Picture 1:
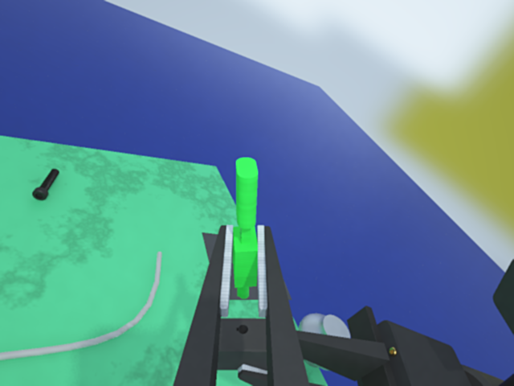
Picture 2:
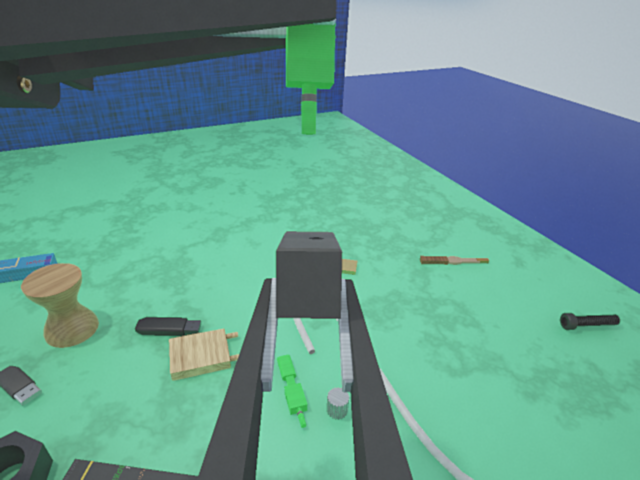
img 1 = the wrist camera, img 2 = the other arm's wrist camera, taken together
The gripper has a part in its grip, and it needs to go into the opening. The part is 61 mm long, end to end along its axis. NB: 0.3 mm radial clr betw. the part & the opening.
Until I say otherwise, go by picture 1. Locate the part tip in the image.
(243, 294)
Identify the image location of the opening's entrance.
(243, 329)
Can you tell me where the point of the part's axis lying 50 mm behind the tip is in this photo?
(246, 197)
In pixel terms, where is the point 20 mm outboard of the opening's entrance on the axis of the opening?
(243, 303)
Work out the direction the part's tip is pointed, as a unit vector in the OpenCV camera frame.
[-0.04, 0.80, 0.60]
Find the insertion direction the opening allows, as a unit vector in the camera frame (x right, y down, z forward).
[-0.04, 0.80, 0.60]
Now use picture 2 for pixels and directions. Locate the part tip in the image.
(308, 134)
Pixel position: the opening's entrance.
(316, 238)
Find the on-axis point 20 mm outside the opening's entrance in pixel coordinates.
(317, 168)
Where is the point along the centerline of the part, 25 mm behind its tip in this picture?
(309, 39)
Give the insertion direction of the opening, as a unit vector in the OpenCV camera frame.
[-0.02, 0.99, 0.13]
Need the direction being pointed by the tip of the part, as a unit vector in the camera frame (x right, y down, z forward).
[-0.02, 0.99, 0.13]
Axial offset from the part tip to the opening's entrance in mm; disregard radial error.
29 mm
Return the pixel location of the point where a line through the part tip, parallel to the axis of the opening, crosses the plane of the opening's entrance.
(307, 238)
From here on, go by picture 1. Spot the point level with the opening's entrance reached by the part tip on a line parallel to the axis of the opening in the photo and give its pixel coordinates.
(243, 334)
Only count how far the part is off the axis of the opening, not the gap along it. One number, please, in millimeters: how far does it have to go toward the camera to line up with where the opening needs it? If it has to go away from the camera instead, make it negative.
-3 mm
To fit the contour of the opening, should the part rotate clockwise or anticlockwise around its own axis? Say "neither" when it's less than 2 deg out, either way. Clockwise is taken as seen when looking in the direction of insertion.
Clockwise
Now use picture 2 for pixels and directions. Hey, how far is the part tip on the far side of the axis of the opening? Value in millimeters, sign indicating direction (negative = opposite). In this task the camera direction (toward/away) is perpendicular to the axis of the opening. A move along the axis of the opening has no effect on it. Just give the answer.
0
